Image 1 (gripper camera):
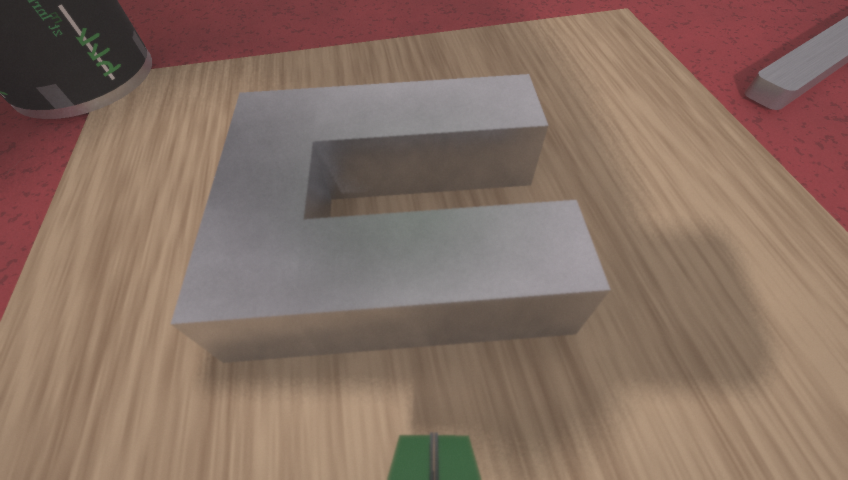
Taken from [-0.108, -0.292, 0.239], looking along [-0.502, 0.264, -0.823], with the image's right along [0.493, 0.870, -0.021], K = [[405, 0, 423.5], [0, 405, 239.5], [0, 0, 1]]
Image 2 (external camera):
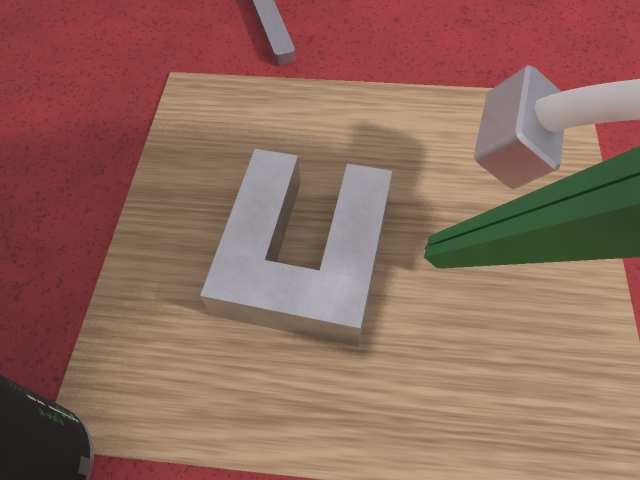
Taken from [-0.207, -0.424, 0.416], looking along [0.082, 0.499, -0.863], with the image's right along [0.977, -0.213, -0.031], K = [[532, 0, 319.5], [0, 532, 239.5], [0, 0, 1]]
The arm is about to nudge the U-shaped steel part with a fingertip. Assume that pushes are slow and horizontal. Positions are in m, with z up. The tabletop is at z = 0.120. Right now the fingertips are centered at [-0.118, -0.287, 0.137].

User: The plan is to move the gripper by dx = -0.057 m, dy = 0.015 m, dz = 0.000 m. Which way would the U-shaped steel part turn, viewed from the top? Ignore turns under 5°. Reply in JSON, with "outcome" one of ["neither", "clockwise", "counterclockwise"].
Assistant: {"outcome": "neither"}
